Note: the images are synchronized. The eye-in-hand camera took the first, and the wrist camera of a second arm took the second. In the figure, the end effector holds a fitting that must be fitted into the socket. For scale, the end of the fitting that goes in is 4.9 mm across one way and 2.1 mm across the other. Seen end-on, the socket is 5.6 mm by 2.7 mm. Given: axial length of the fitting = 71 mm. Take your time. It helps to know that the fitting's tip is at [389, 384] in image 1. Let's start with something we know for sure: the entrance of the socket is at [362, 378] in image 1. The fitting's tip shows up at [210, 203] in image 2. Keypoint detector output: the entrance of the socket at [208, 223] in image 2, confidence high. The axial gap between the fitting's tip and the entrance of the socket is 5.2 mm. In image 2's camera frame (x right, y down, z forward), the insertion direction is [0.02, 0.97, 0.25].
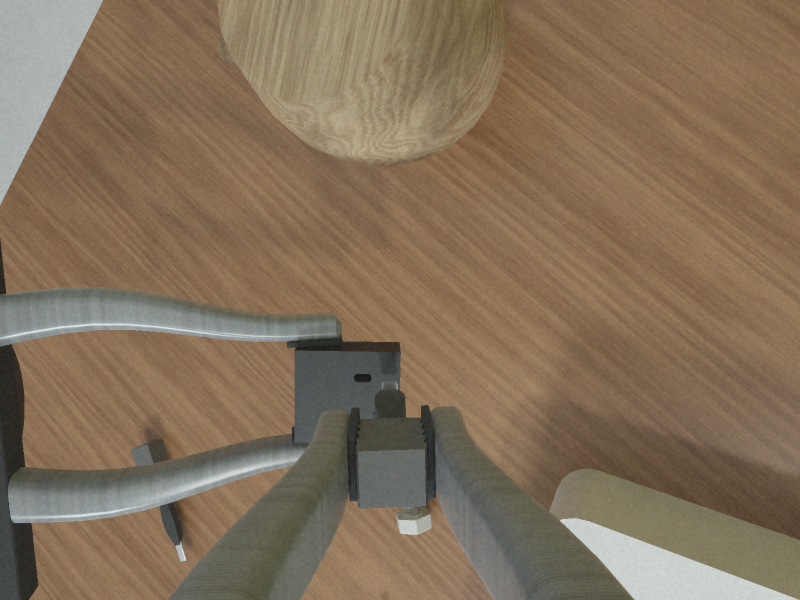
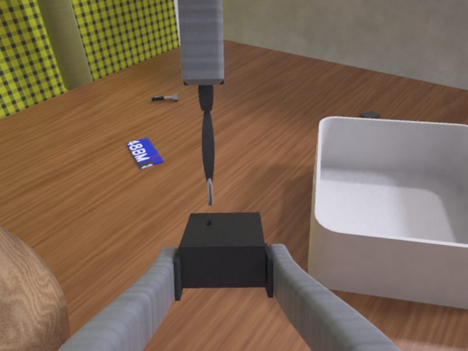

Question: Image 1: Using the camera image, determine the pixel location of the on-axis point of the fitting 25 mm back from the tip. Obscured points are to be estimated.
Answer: [390, 408]
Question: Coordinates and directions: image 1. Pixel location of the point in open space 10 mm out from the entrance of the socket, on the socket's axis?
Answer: [361, 386]
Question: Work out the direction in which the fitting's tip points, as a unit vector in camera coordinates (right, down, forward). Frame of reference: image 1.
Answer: [-0.02, -0.12, 0.99]
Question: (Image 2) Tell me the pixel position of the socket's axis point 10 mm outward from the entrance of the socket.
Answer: [207, 199]
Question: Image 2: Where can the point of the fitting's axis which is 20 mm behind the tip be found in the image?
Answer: [208, 156]
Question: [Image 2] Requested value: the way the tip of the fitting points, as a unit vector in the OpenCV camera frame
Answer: [0.02, 0.97, 0.25]
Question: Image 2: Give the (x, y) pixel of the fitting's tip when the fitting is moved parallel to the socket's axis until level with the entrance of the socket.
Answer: [211, 215]
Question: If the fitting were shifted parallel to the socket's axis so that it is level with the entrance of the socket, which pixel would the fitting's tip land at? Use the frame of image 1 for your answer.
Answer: [389, 380]
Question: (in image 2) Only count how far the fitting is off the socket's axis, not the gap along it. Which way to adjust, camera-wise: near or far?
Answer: Near.
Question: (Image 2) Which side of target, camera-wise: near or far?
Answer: Far.
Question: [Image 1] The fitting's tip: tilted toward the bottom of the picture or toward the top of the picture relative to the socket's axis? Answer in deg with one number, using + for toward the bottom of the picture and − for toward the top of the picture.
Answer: 0
